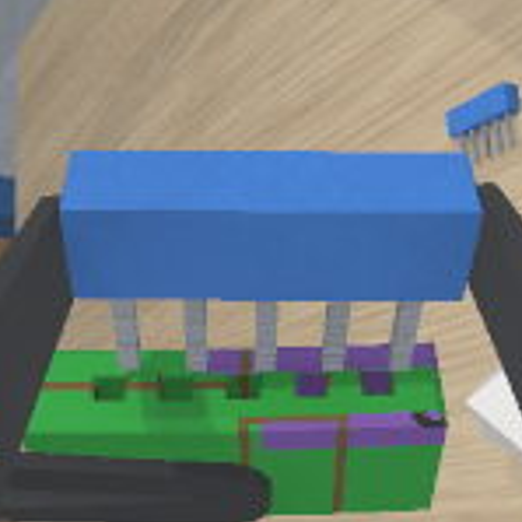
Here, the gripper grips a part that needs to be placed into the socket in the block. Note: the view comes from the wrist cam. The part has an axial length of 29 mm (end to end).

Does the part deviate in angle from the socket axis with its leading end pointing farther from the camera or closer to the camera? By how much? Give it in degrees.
farther, 0.9°
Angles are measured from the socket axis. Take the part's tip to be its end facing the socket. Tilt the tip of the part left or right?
Right
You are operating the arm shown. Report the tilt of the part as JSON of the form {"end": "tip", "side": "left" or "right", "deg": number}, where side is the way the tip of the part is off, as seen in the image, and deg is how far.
{"end": "tip", "side": "left", "deg": 2.6}
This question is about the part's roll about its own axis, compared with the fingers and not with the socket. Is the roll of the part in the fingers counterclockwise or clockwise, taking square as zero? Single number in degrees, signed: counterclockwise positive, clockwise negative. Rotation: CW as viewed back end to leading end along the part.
0.0
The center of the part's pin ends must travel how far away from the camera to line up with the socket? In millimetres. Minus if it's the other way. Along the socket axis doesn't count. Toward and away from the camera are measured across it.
-2.2
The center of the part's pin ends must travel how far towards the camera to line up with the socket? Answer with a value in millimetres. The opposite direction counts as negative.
2.2
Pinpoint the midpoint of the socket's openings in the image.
(243, 384)
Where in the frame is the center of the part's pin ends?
(264, 363)
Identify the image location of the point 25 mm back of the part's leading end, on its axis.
(270, 208)
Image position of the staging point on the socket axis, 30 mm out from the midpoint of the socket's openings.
(232, 190)
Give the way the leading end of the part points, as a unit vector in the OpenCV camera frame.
[0.01, 0.74, 0.68]
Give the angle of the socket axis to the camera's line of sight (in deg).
38.4°
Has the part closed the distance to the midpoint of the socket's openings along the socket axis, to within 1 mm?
yes
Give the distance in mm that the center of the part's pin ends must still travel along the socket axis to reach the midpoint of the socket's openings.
1.0 mm
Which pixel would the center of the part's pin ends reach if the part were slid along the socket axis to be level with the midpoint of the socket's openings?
(264, 368)
